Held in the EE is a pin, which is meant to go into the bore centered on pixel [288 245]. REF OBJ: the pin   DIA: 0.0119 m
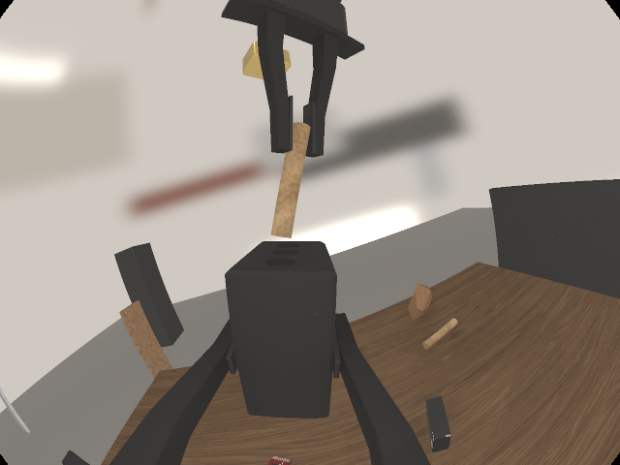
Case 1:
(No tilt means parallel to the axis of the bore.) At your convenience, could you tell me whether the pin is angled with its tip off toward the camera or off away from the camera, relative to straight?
Toward
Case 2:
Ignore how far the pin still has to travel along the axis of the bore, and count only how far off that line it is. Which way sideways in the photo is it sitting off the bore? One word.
left
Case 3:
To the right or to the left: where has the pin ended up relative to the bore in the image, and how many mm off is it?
To the left, 4 mm
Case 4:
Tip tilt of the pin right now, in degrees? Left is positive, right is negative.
+10°
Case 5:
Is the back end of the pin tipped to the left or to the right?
right
